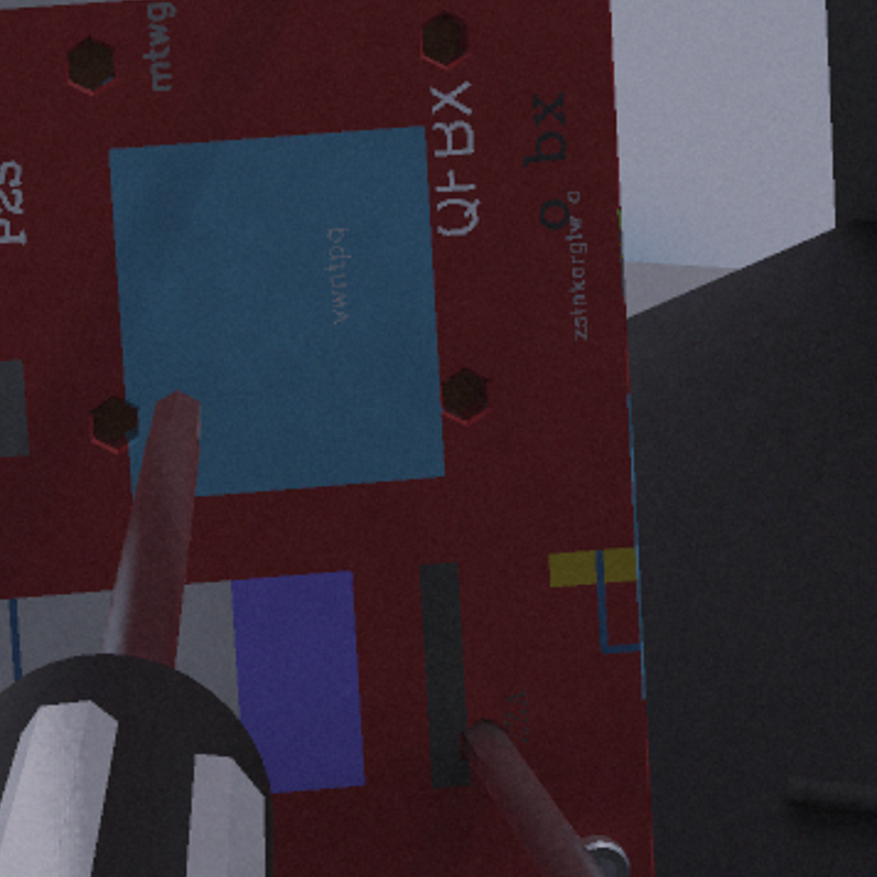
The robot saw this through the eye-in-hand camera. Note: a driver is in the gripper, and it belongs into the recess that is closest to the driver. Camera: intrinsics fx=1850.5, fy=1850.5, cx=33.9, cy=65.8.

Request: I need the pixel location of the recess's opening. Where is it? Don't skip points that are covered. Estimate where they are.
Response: [116, 424]

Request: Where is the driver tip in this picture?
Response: [178, 414]

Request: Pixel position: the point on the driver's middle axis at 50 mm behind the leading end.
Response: [138, 651]

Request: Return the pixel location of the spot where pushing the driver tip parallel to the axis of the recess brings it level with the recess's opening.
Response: [162, 381]

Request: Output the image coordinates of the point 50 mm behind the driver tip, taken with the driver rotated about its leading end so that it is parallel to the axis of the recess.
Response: [287, 639]

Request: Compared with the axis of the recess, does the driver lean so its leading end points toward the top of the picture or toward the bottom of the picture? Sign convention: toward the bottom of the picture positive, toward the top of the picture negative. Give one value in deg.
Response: -1

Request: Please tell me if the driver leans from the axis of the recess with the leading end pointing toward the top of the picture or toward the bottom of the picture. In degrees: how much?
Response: up, 1 degree

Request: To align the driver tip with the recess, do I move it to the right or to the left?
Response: left

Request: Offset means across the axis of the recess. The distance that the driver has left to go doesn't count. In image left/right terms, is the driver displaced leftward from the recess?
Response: No

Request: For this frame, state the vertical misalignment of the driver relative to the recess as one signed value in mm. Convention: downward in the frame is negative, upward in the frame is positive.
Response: +3.8 mm

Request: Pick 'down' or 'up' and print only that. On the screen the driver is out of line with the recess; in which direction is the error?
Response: up

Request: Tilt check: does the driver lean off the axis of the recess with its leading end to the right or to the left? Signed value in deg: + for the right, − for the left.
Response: 9

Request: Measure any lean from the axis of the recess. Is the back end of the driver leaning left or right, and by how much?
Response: Left, 9°
